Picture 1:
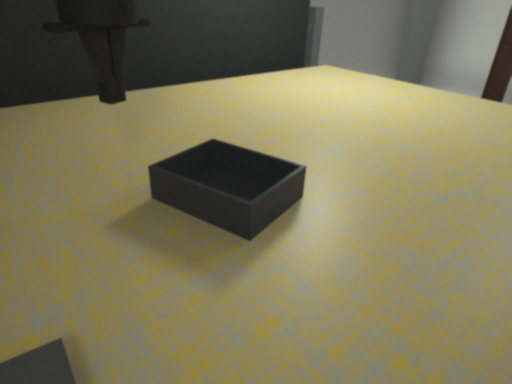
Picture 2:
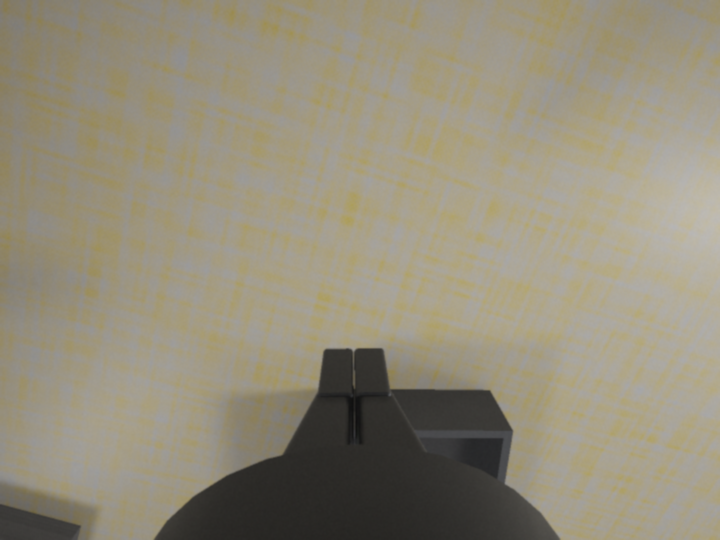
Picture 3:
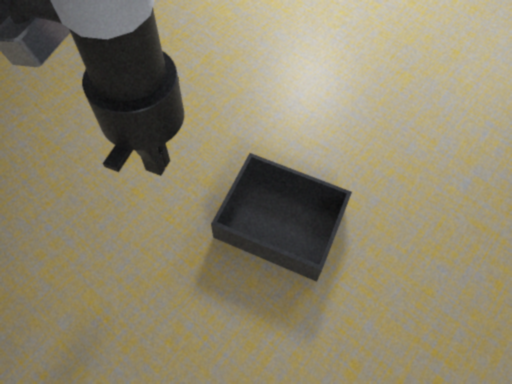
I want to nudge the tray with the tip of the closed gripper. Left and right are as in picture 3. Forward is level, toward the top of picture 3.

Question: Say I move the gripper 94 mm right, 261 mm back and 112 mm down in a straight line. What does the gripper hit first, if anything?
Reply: The table
